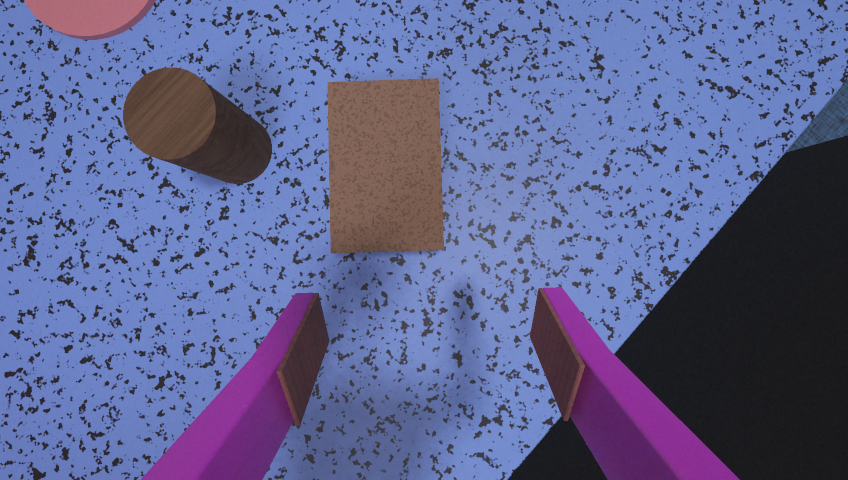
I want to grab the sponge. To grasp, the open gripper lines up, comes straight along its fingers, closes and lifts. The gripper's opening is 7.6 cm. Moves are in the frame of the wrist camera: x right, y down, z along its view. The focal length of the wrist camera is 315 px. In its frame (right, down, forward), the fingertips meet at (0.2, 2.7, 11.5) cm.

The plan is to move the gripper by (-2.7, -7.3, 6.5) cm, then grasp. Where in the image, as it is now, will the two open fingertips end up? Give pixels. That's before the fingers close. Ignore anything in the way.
(313, 161) and (446, 158)

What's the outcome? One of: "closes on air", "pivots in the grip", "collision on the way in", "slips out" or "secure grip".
closes on air
